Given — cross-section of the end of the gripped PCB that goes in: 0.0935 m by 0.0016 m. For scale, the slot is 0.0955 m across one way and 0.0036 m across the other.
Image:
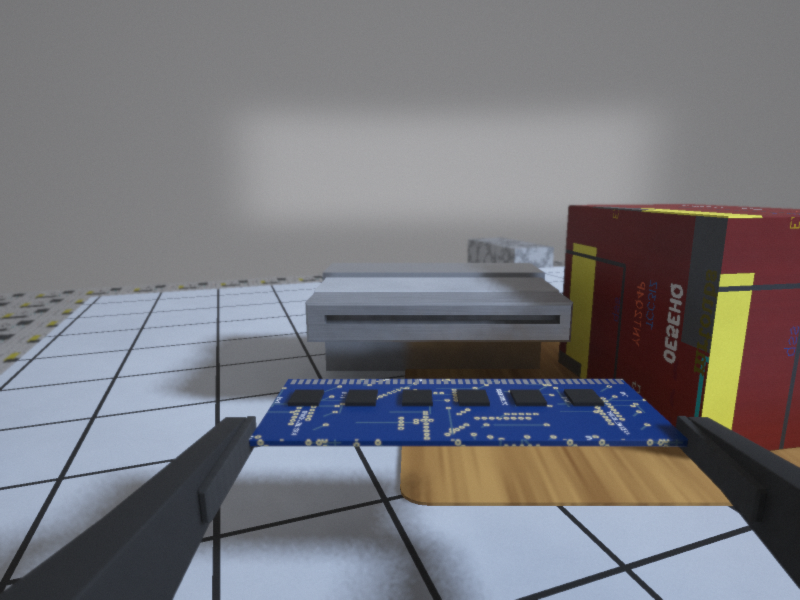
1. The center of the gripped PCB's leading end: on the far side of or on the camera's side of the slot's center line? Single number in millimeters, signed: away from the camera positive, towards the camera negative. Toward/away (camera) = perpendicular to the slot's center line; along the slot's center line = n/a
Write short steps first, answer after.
Leading end at (455, 381), slot at (442, 319)
Gap along the axis ≈ 65.4 mm
Pushed straight in, it lands at (442, 321)
Its miss has a component of 1.7 px away from the camera
Scale that way ≈ 2.38 px/mm
Offset = 1.7 / 2.38 = 0.7 mm
=> +0.7
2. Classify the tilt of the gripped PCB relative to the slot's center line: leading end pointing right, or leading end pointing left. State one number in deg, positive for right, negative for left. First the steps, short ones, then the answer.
Leading end at (455, 381)
30 mm back along its center line: (466, 431)
If it were straight, that would be at (465, 431)
The difference has a component of 0.2 px right
At about 4.49 px/mm, that's 0.2 / 4.49 = 0.0 mm
Its back end leans asin(0.0 / 30) = 0° that way
=> 0
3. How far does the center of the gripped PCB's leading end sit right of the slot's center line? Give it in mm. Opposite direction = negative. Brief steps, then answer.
Leading end at (455, 381), slot at (442, 319)
Gap along the axis ≈ 65.4 mm
Pushed straight in, it lands at (442, 321)
Its miss has a component of 0.6 px left
Scale that way ≈ 2.47 px/mm
Offset = 0.6 / 2.47 = 0.2 mm
=> -0.2
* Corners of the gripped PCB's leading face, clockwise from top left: (296, 378), (613, 378), (612, 384), (297, 384)
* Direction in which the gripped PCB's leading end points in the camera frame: [0.00, -0.22, 0.98]
